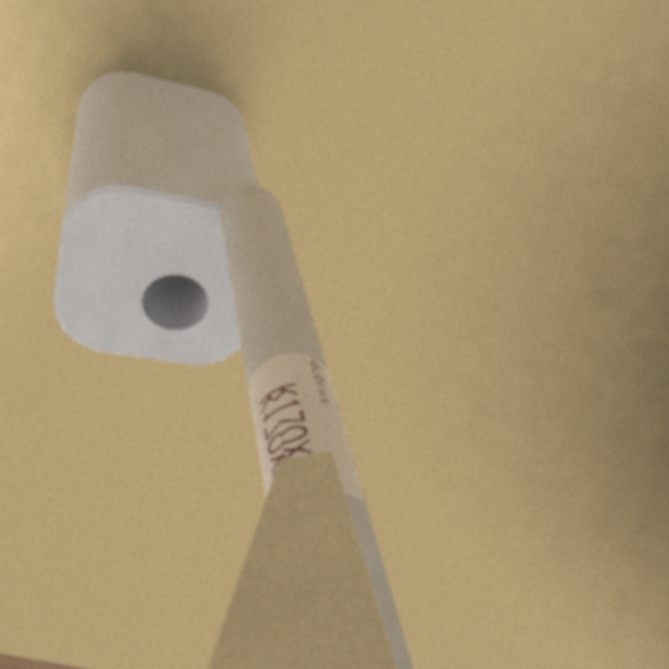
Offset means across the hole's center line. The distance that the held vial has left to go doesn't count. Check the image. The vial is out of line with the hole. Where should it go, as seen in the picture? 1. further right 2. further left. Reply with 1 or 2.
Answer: 2
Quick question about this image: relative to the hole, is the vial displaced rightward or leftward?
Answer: It's displaced rightward.
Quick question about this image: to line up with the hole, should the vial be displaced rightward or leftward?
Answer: It should be displaced leftward.
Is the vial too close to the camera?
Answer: Yes.
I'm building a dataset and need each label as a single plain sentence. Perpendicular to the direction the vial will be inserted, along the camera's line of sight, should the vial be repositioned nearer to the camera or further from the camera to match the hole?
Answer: It should be repositioned further from the camera.
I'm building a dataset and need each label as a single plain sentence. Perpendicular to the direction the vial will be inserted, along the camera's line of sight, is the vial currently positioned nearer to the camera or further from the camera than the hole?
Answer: It is positioned nearer to the camera.
